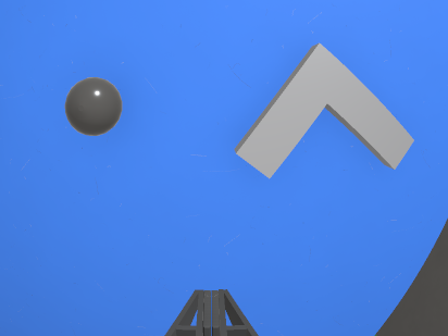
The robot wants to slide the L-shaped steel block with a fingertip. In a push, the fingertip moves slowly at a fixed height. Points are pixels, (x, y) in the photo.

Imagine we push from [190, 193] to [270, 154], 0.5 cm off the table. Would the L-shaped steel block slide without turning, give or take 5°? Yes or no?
Yes
